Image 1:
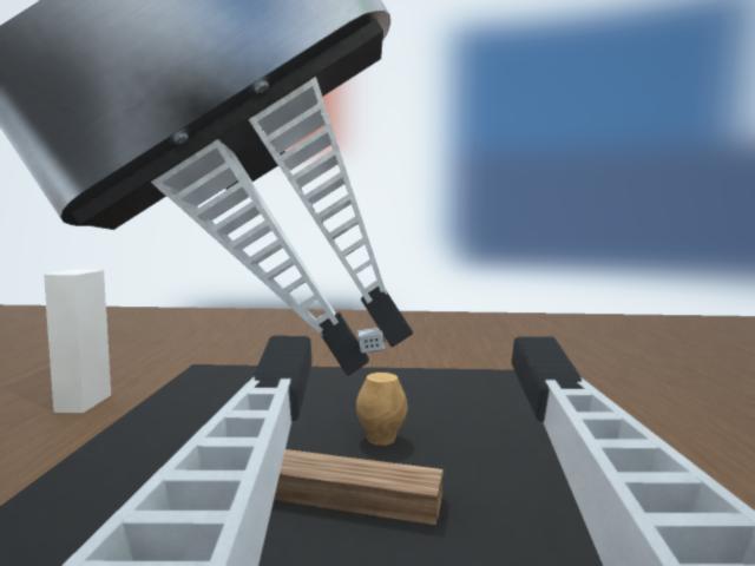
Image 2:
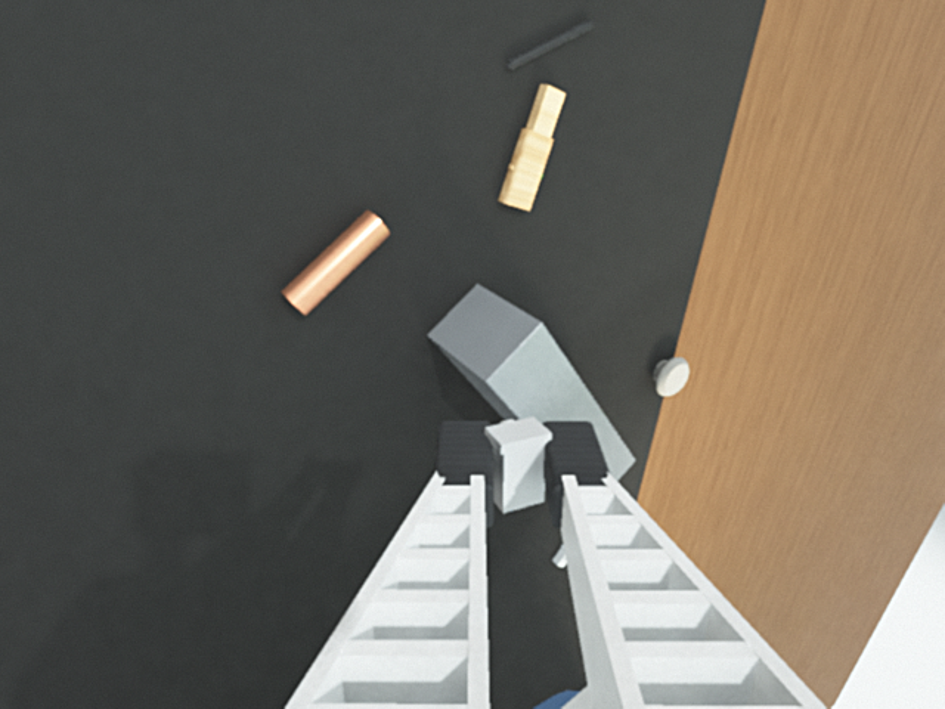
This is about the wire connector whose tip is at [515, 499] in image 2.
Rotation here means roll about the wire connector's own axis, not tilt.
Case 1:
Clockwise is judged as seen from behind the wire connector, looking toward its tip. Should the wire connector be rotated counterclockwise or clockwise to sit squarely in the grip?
Clockwise

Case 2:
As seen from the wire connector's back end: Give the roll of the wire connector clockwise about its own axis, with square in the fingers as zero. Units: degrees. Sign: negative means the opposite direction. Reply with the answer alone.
-24

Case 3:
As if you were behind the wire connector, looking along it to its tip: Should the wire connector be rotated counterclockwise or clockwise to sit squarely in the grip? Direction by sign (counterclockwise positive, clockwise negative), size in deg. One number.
-24
